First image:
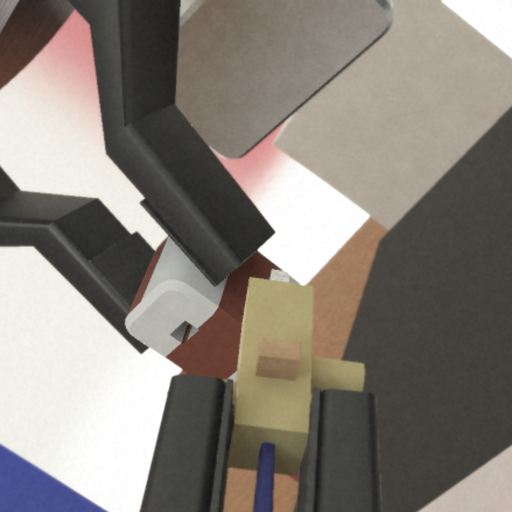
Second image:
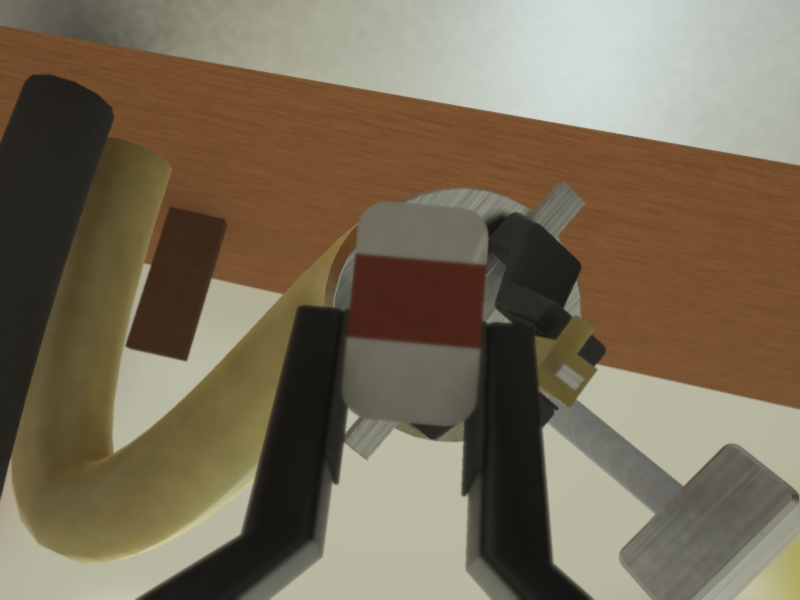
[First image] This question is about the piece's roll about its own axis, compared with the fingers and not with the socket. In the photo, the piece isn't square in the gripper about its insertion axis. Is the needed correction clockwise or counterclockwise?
Counterclockwise
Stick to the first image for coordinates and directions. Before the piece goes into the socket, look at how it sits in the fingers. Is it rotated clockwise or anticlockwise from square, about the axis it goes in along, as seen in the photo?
It's rotated clockwise from square.
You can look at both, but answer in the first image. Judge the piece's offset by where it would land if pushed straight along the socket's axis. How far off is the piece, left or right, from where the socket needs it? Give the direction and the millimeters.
11.7 mm right
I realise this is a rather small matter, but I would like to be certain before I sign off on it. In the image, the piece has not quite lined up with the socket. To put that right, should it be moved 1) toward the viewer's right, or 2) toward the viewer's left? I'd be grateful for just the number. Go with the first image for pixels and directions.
2
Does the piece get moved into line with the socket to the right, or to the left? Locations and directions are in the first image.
left
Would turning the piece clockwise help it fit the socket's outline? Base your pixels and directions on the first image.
Yes.
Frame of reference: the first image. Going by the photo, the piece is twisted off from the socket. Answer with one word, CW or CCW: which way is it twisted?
CCW
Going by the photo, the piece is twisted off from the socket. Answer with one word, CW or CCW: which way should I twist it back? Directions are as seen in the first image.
CW
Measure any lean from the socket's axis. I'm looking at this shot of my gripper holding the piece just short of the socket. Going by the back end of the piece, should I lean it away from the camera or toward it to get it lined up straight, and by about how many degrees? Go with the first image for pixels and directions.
Toward the camera, 3°
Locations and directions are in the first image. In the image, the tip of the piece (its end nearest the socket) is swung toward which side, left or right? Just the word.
left
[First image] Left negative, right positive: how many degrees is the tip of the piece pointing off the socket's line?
-6°
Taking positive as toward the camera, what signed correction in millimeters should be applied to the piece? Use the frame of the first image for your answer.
-24.7 mm
